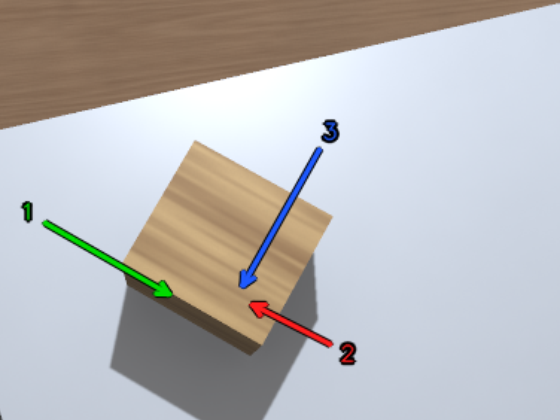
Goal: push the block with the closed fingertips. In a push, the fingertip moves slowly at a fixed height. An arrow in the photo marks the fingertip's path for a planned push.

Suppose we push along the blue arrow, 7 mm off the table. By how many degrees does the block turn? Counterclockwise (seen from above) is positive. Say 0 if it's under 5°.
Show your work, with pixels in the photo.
The push goes from (319, 149) to (242, 285).
In the photo, it goes mostly down.
The center of mass is at (223, 252). Projected to the push's height, it's at (221, 261).
The push's line passes right of the center of mass.
Pushing down, right of the center of mass, turns it clockwise.
Answer: -46
